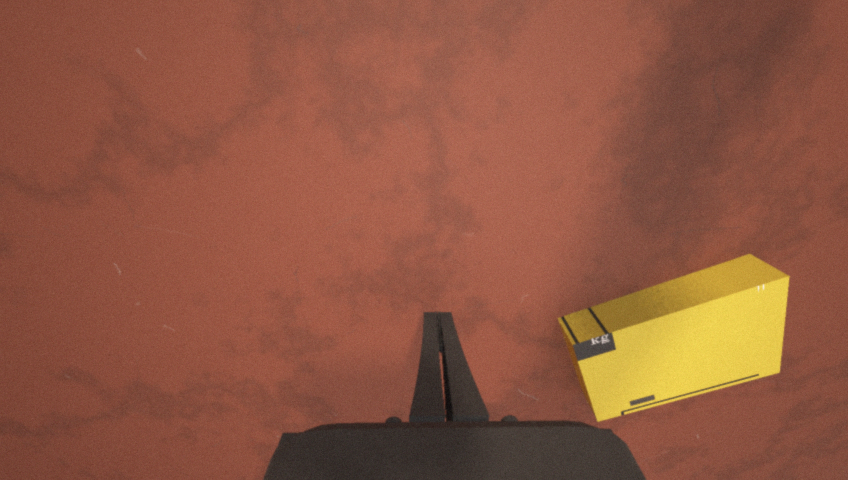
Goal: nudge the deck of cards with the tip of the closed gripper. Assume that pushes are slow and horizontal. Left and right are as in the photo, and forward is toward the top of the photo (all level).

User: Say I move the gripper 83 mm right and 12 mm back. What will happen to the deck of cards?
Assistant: It slides along with almost no turn.
